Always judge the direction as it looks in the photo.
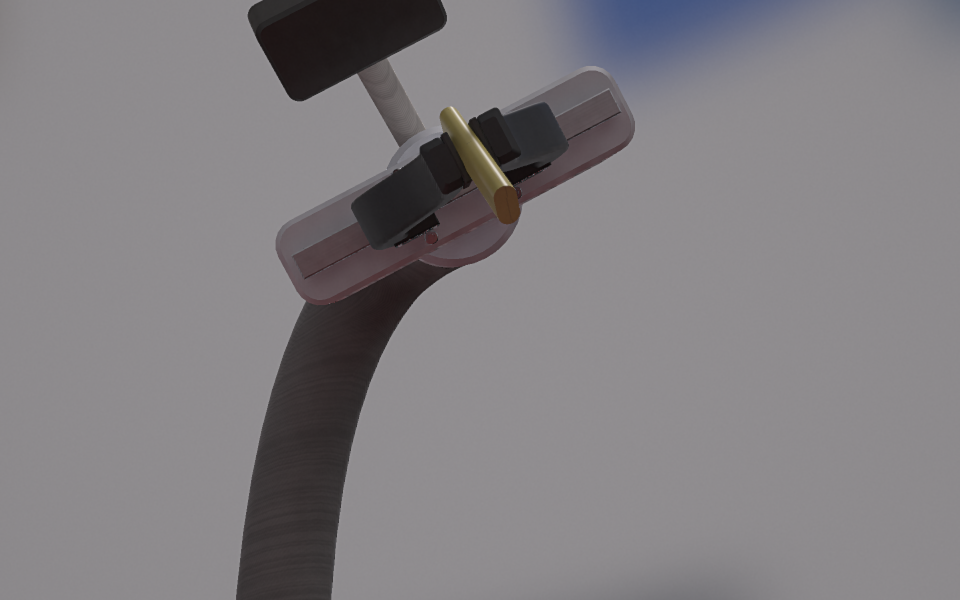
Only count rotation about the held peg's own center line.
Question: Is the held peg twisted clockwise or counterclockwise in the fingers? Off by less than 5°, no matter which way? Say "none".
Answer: clockwise
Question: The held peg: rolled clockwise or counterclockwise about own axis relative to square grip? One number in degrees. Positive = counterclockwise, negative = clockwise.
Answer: -10
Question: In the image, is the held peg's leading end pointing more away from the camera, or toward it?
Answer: toward
